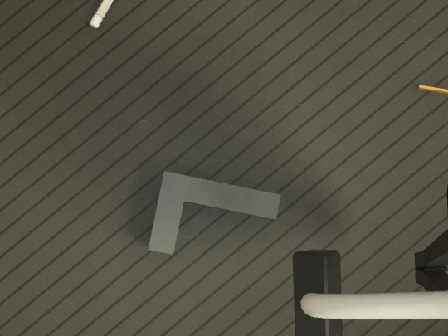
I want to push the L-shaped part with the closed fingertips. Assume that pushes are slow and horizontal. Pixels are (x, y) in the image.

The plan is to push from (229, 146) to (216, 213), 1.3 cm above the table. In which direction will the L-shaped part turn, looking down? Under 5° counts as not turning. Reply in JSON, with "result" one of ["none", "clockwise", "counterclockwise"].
{"result": "clockwise"}

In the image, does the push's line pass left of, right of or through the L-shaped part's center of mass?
Right of it

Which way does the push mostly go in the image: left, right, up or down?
down
